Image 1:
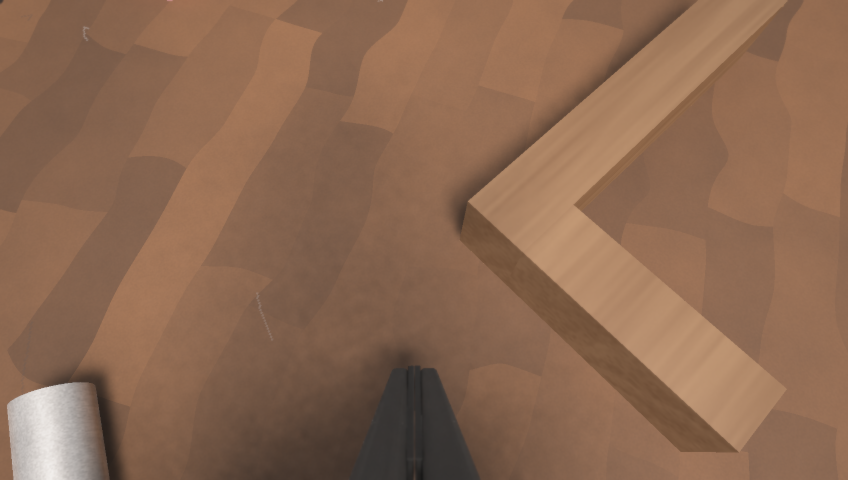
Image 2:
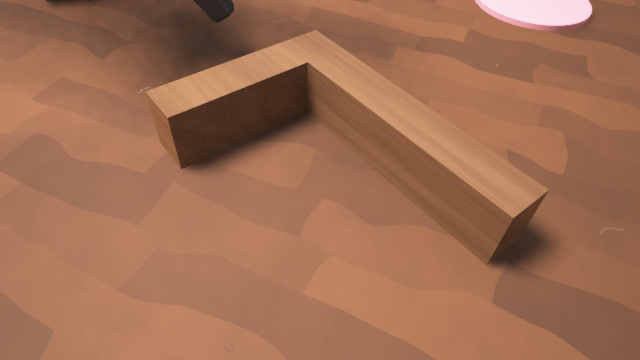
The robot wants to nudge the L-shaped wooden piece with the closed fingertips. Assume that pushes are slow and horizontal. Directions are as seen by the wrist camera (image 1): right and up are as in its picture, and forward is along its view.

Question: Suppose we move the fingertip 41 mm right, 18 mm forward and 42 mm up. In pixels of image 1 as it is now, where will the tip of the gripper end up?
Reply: [551, 230]

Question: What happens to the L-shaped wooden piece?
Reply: It slides along with almost no turn.

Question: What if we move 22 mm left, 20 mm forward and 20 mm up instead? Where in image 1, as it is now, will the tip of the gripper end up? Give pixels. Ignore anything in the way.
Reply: [343, 302]
